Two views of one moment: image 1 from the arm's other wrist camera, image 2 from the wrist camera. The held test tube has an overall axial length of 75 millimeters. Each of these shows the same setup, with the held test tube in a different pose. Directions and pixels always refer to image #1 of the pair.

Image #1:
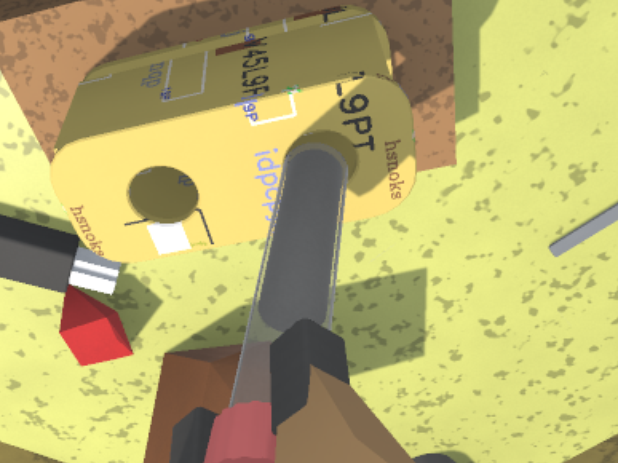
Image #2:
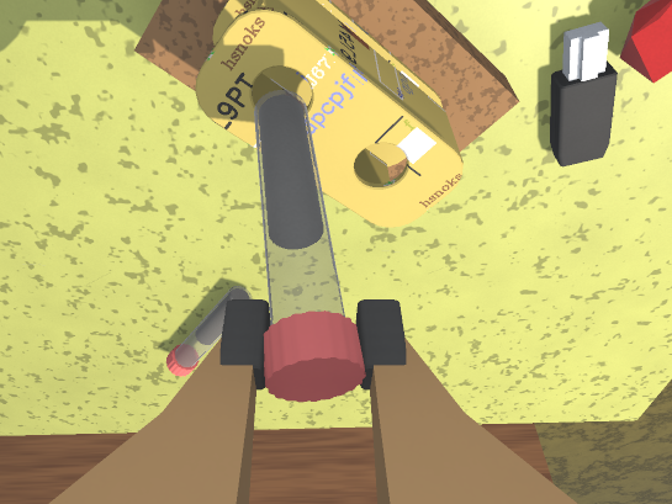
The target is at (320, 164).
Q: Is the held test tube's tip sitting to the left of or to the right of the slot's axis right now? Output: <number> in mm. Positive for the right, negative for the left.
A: -1.2

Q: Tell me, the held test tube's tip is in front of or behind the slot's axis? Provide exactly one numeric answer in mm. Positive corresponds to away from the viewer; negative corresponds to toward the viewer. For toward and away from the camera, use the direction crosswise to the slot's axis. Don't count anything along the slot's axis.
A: -1.7
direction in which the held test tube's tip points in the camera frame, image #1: [0.16, -0.73, 0.67]

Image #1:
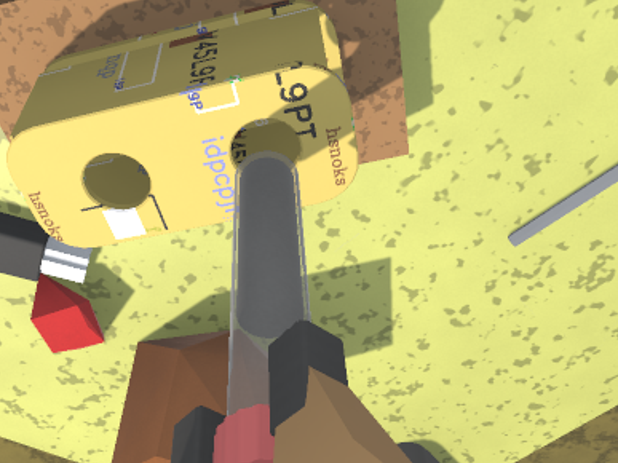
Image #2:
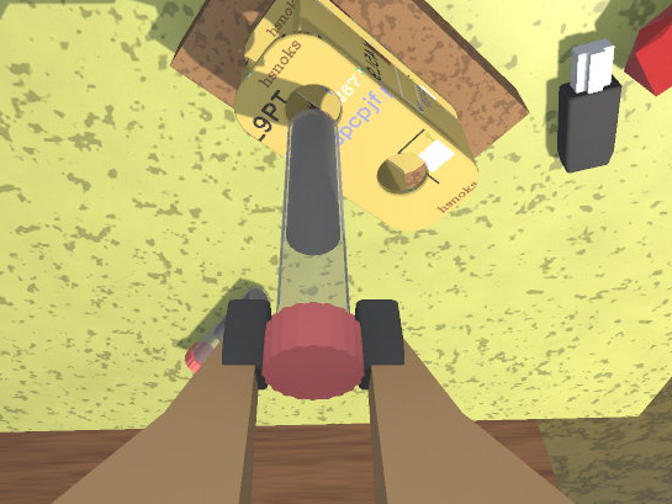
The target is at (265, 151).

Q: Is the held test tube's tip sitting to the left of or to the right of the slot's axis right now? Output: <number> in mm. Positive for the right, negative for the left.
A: 0.0

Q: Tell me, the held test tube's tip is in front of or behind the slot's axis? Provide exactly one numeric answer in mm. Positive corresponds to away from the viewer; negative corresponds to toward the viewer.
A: 0.0
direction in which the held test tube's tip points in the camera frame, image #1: [0.00, -0.72, 0.70]

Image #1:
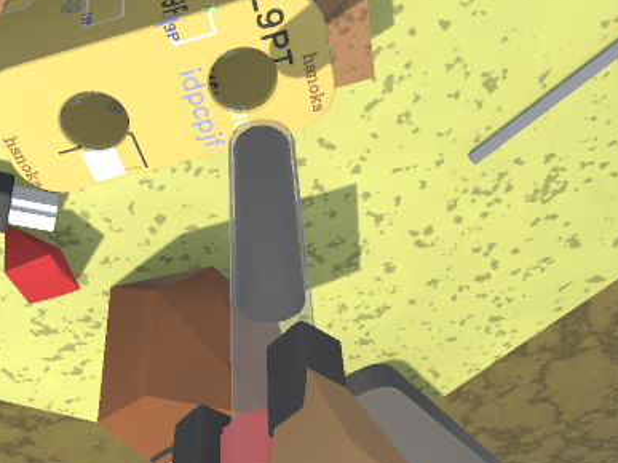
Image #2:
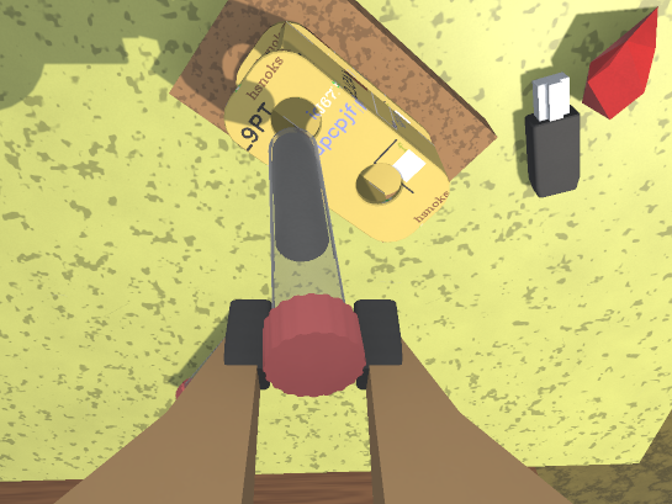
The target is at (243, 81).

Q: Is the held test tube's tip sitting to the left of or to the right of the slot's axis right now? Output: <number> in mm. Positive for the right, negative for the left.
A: 1.1

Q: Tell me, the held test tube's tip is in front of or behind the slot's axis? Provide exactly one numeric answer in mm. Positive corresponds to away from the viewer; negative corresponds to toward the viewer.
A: 1.2
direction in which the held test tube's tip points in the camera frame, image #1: [-0.03, -0.80, 0.61]

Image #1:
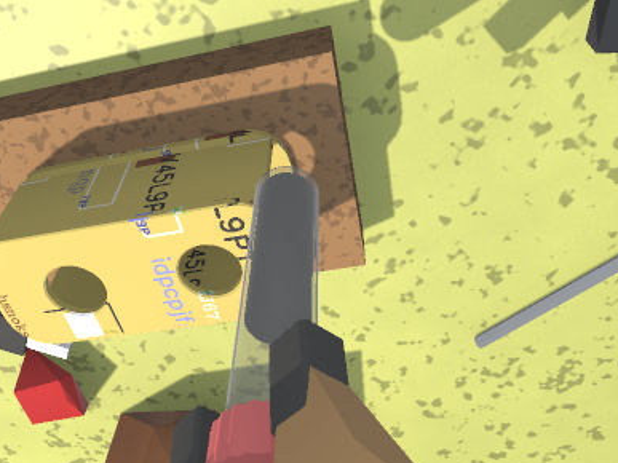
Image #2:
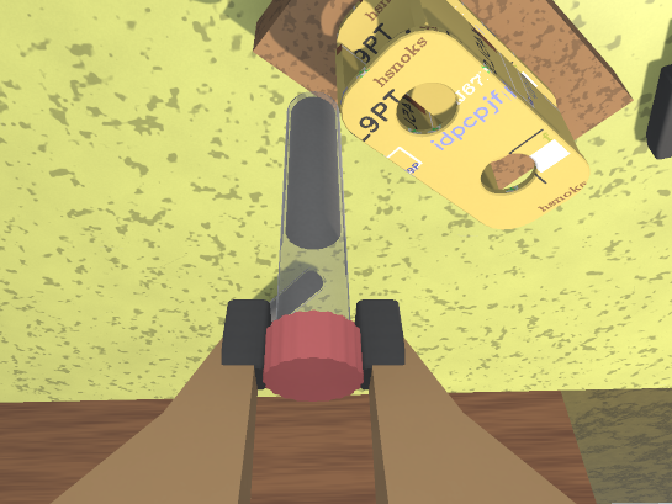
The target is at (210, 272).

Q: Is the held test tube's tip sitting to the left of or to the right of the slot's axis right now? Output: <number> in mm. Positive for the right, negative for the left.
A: 14.7

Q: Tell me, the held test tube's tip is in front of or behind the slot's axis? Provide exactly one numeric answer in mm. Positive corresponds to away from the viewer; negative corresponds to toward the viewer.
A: -25.2
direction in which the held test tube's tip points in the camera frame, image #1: [0.08, -0.67, 0.74]

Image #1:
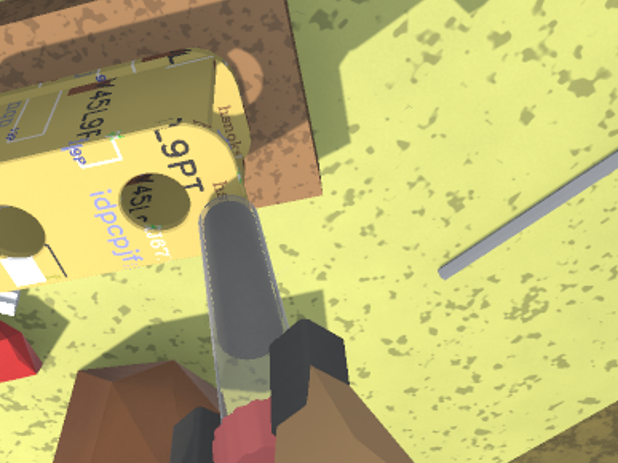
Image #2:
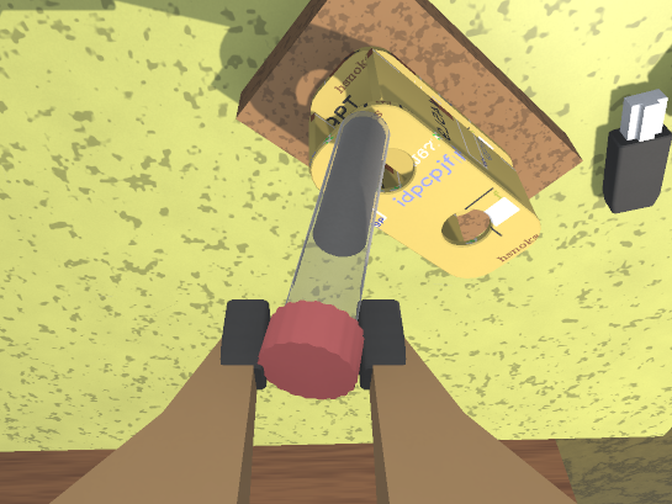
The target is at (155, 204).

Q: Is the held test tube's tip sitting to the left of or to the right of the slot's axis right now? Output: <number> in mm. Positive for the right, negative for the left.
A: 16.4

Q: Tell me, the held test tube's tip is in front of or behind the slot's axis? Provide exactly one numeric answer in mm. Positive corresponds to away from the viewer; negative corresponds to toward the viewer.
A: 0.4
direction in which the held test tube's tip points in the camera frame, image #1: [-0.12, -0.59, 0.80]

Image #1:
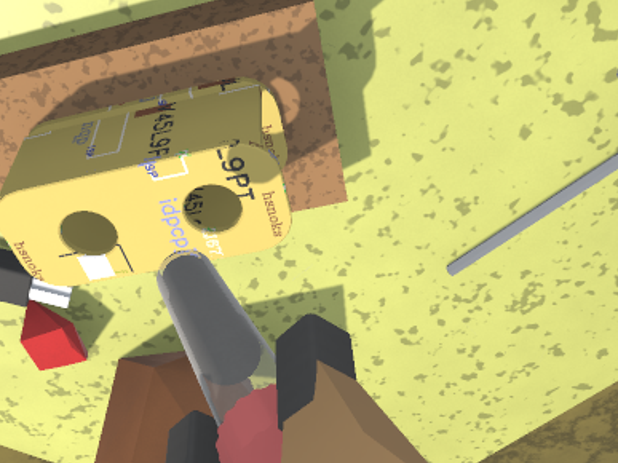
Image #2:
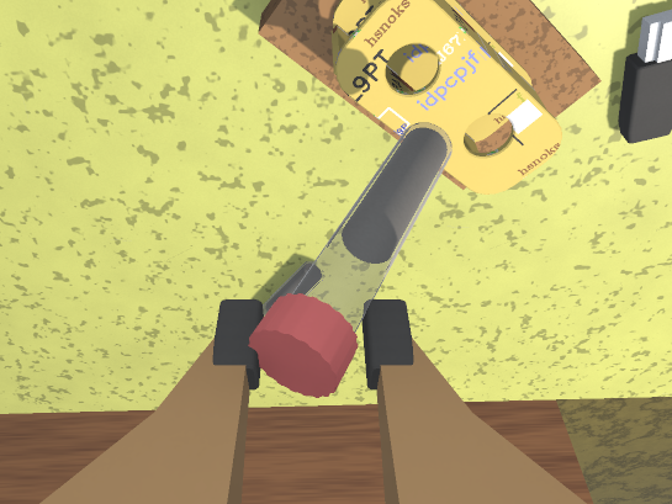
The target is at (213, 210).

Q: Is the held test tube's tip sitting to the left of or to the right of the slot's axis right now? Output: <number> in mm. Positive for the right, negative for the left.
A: -5.4

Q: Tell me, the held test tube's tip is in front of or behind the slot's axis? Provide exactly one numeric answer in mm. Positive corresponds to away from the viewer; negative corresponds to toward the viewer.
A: -2.3
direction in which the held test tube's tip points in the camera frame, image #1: [-0.28, -0.40, 0.87]
